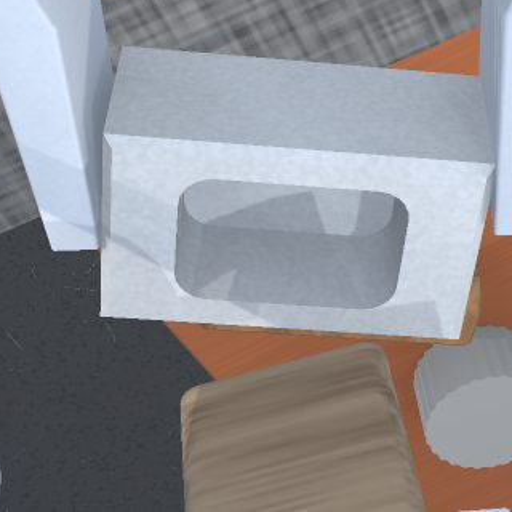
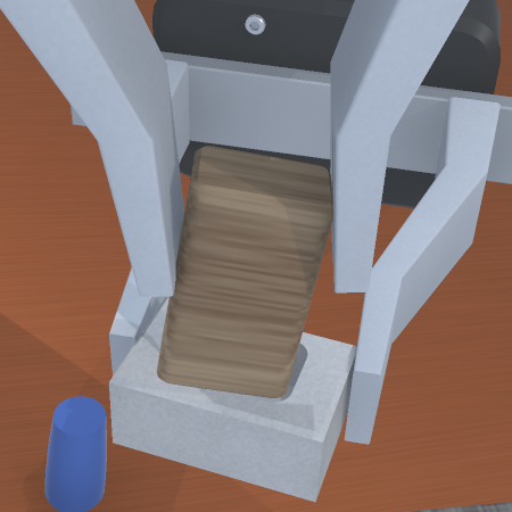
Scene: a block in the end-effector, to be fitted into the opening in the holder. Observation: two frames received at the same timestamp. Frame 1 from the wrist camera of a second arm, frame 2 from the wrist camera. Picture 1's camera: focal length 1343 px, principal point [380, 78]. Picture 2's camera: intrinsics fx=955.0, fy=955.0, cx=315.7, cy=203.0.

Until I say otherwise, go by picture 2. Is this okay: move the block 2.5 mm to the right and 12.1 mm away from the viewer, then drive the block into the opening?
Not yet. Tilt the block's rear end 8 degrees to the left and 5 degrees toward the viewer, pivoting on its tip. Twist it 18 degrees clockwise, as seen from its rear end. Then make that move, and push it straight in.
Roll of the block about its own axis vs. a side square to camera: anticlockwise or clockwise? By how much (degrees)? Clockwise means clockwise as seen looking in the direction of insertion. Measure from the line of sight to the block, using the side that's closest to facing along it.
Anticlockwise, 6 degrees
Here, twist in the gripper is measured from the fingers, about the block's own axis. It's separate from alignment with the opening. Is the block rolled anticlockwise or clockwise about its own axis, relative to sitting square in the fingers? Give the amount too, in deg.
Anticlockwise, 1 degree
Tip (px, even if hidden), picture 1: [293, 410]
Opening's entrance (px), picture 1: [290, 246]
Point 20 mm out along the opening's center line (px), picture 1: [286, 401]
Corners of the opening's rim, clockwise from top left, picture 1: [179, 176], [413, 194], [392, 311], [172, 297]
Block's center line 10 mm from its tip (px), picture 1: [304, 483]
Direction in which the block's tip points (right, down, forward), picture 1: [-0.16, -0.45, 0.88]
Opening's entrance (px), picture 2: [238, 358]
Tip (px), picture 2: [222, 366]
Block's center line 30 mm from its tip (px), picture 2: [258, 203]
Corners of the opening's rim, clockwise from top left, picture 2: [194, 314], [312, 345], [285, 406], [159, 372]
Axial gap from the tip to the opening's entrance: 10.0 mm
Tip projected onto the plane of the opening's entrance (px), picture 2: [221, 410]
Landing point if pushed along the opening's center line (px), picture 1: [294, 336]
